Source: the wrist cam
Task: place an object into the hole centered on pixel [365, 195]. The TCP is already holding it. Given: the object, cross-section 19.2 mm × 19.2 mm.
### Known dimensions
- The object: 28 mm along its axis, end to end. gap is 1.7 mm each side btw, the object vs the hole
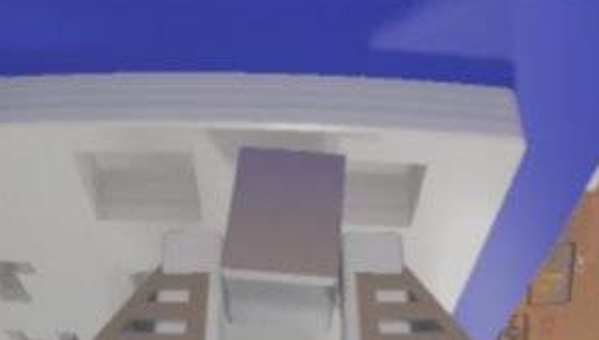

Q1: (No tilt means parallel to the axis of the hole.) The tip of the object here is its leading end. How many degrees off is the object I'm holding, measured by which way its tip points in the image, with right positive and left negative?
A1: 3°
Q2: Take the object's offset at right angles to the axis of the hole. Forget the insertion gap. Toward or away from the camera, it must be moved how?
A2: Away from the camera
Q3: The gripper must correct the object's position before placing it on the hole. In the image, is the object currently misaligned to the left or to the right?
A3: To the left
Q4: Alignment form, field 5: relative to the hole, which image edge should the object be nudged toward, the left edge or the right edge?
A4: Right edge
